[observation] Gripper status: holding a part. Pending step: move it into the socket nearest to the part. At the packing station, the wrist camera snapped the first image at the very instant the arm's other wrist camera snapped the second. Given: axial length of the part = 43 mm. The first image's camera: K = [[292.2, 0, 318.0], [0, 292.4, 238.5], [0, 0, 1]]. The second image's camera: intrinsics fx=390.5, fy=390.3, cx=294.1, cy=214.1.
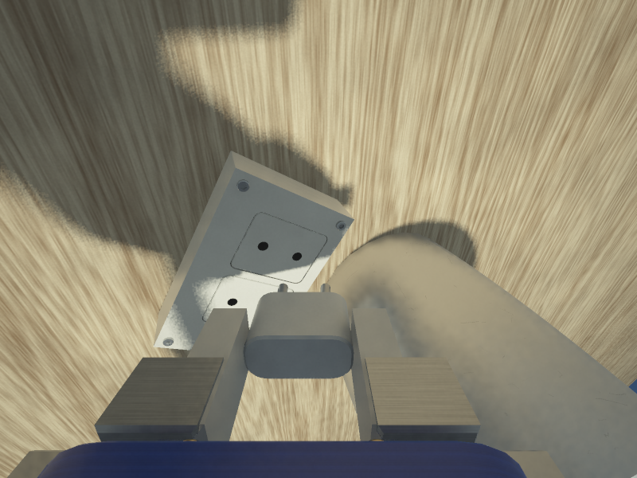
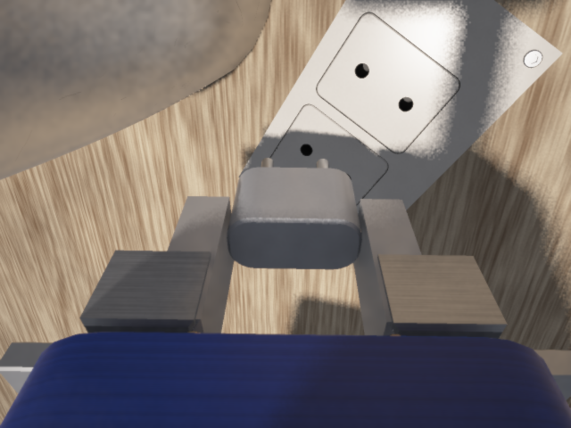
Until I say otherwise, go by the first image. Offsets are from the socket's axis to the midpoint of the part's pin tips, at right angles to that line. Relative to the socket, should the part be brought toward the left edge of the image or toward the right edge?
It should be brought toward the left edge.

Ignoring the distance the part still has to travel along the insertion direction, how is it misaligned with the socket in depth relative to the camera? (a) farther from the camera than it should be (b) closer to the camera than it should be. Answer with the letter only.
a

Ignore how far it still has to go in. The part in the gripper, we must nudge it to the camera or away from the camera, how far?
To the camera, 8.2 mm.

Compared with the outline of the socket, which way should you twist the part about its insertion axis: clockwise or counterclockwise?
Twist it clockwise.

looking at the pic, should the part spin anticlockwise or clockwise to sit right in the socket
clockwise

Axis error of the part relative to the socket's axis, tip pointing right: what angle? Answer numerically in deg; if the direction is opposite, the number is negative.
15

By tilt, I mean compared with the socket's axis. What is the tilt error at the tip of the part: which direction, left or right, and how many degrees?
Right, 15°

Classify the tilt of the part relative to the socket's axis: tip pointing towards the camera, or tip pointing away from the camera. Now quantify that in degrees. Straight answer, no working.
away, 15°

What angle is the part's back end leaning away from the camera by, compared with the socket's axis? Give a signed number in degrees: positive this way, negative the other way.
-15
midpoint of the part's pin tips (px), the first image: (304, 286)
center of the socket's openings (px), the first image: (280, 251)
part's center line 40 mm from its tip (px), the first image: (299, 353)
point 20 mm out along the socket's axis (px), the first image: (290, 277)
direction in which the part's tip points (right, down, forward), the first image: [0.00, -0.40, 0.92]
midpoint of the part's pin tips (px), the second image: (295, 162)
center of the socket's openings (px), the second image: (325, 164)
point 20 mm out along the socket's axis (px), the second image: (311, 183)
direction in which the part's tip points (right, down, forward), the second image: [0.01, -0.62, 0.78]
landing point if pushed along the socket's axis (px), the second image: (311, 145)
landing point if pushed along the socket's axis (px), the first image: (293, 260)
